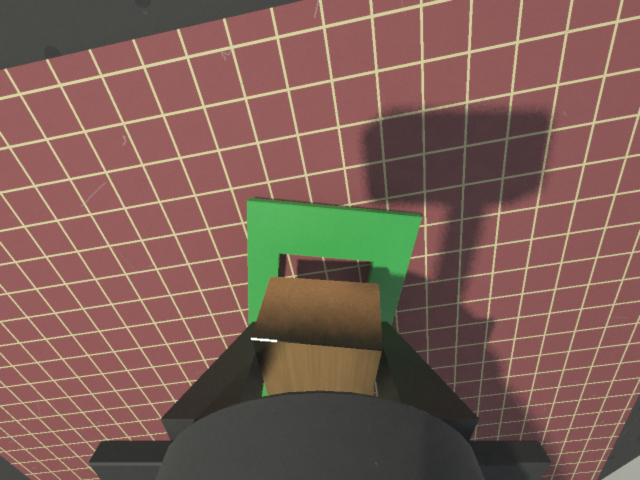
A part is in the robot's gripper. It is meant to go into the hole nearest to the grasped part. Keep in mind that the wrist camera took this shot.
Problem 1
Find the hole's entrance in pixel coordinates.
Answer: [321, 295]
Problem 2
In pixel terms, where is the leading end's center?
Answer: [324, 312]
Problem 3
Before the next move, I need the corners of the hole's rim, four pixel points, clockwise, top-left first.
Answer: [278, 253], [374, 261], [358, 331], [275, 325]
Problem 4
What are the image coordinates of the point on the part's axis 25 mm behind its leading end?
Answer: [317, 367]
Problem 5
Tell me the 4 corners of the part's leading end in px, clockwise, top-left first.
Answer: [270, 275], [378, 283], [368, 343], [281, 335]
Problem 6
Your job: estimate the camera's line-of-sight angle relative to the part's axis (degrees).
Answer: 54 degrees
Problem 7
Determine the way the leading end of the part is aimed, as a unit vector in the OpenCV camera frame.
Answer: [0.10, -0.64, 0.76]
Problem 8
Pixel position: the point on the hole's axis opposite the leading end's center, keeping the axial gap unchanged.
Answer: [322, 317]
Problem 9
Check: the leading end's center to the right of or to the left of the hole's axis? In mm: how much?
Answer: Right, 0.9 mm
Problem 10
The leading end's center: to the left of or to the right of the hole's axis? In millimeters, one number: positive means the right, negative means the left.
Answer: 0.9
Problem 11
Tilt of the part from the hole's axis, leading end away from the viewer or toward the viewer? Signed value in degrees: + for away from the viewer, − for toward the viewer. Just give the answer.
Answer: -12
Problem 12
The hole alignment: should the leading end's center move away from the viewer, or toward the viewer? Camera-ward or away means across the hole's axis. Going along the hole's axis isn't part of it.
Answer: Away
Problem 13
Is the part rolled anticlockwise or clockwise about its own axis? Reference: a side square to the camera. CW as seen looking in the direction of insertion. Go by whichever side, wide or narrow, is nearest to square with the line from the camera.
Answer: Anticlockwise
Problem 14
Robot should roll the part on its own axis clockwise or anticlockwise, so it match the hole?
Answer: clockwise
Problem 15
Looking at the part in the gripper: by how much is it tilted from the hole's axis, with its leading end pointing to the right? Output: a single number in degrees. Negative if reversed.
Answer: 7
